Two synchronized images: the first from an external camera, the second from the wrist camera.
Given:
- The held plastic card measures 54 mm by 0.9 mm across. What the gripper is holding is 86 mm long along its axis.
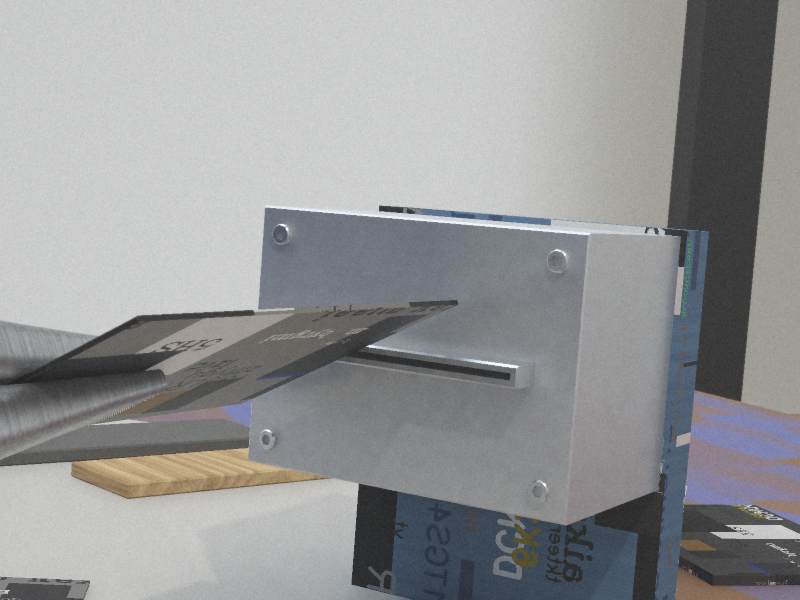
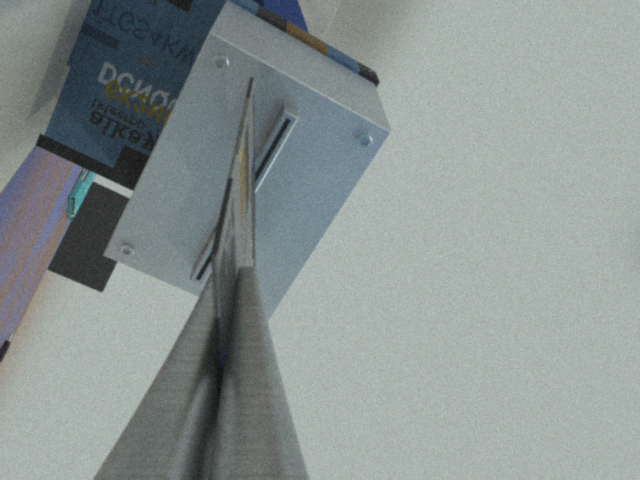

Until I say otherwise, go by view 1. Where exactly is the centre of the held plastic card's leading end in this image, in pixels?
(344, 354)
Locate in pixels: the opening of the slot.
(381, 358)
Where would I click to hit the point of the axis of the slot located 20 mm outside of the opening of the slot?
(322, 365)
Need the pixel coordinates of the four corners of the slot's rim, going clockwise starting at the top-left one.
(270, 338), (505, 372), (504, 379), (270, 345)
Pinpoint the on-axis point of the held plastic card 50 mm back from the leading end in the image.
(173, 371)
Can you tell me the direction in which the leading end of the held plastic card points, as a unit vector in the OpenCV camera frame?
[0.52, -0.02, 0.85]
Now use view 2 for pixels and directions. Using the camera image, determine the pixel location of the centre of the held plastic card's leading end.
(253, 179)
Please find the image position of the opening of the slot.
(240, 204)
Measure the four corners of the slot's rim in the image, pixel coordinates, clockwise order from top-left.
(284, 121), (289, 123), (201, 278), (196, 276)
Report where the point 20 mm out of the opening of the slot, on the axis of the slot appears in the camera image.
(234, 240)
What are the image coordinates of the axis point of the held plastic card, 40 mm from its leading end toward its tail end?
(242, 256)
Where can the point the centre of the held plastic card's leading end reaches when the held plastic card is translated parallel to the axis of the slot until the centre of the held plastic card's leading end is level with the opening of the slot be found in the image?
(253, 179)
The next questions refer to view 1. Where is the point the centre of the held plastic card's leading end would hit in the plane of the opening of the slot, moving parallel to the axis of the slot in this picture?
(345, 354)
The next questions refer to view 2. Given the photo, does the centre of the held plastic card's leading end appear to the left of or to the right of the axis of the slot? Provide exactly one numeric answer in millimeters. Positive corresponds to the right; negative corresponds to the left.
2.4
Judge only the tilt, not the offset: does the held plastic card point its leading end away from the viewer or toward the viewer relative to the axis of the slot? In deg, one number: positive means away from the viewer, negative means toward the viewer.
0
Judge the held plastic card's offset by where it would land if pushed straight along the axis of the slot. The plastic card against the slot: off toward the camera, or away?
toward the camera
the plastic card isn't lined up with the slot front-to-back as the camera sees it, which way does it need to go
back, away from the camera
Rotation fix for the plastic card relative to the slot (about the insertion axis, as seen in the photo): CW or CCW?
CW
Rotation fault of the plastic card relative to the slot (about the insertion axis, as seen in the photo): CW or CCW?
CCW
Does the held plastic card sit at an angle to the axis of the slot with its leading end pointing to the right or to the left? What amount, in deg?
0 deg
